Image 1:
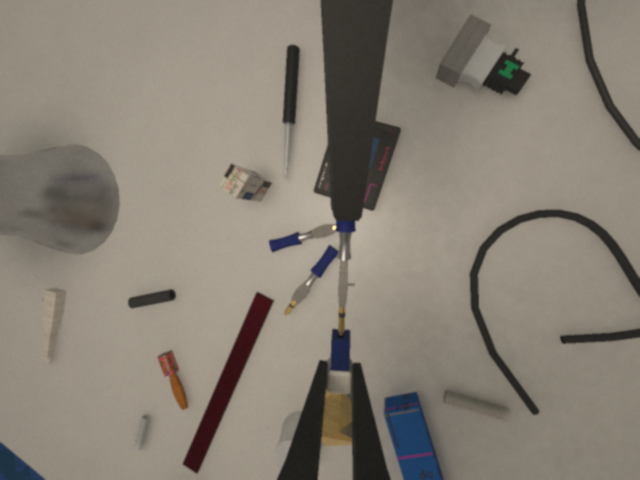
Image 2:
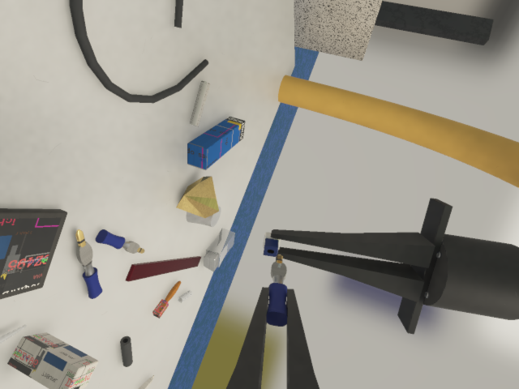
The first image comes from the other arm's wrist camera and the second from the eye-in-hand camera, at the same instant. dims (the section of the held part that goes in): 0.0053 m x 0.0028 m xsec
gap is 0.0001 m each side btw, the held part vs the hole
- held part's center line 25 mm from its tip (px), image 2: [278, 271]
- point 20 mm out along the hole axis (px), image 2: [269, 263]
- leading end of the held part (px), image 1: [341, 334]
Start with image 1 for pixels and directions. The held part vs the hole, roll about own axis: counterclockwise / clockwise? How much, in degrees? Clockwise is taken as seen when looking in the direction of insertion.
Hard to tell from this view: probably between 21.0° clockwise and 14.0° counterclockwise. I'd look again from closer, or from another side.
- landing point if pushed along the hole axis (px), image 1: [340, 342]
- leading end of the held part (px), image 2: [279, 255]
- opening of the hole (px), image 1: [341, 334]
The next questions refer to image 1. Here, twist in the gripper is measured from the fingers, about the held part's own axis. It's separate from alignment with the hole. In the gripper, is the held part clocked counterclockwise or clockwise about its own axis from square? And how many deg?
Hard to tell from this view: somewhere between 33.0° clockwise and 2.0° counterclockwise. A closer look or another angle would help.
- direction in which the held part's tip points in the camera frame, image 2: [0.09, -0.23, 0.97]
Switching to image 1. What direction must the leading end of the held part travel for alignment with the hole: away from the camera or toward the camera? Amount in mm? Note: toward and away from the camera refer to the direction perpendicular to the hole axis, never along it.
7 mm away
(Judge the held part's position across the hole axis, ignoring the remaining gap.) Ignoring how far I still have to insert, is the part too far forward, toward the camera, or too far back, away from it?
It's too far forward.
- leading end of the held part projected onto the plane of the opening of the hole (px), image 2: [279, 252]
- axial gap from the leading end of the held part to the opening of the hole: 4 mm
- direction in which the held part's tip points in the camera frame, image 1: [-0.02, 0.97, 0.25]
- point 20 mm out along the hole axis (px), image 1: [342, 293]
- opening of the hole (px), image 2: [270, 251]
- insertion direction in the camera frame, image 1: [-0.02, 0.97, 0.25]
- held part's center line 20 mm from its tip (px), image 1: [342, 291]
